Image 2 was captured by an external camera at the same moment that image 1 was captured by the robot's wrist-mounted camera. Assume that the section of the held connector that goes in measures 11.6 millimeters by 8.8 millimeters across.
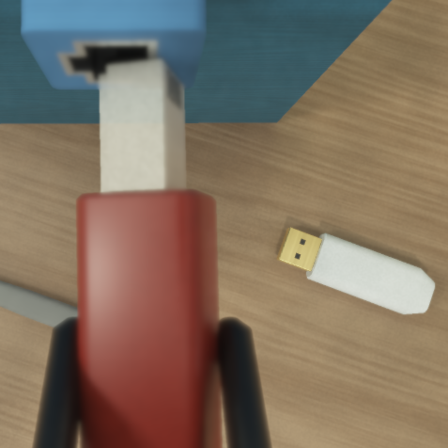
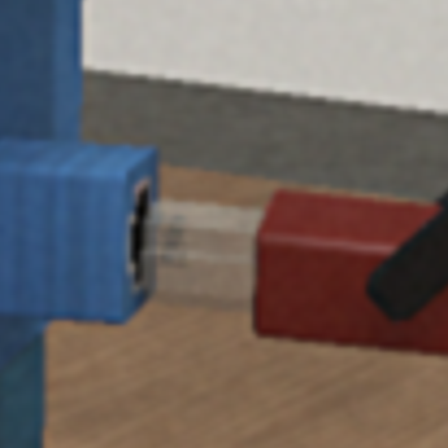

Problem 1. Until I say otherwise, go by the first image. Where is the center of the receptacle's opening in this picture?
(118, 64)
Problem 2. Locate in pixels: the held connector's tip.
(147, 74)
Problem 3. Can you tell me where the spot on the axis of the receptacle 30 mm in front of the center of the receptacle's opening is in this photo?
(118, 319)
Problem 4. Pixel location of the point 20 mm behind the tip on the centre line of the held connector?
(151, 236)
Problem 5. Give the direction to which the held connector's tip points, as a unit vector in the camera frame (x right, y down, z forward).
[-0.02, -1.00, 0.04]
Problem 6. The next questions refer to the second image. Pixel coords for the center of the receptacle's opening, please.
(141, 234)
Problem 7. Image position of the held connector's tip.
(149, 250)
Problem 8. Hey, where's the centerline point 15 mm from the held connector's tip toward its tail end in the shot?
(263, 262)
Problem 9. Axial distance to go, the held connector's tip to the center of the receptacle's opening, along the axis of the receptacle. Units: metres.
0.0004 m
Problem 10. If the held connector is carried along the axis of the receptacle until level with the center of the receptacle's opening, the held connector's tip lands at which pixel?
(146, 250)
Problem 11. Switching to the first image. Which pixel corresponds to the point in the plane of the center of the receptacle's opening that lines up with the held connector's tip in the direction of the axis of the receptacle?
(147, 71)
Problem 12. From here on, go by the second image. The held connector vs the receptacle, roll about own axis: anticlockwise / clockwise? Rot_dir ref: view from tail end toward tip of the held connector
Anticlockwise
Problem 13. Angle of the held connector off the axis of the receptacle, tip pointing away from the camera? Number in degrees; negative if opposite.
-1
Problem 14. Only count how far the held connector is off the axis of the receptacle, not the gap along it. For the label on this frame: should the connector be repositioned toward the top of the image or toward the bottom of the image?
Top
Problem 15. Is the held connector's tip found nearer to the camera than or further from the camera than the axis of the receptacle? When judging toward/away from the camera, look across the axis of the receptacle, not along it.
Further
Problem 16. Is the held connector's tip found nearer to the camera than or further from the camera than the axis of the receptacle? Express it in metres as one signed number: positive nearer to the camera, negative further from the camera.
-0.0040
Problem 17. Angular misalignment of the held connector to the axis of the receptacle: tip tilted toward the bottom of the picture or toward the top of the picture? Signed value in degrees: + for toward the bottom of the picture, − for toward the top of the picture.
-2
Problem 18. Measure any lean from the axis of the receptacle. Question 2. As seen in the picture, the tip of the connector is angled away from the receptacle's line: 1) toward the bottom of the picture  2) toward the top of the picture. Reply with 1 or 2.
2
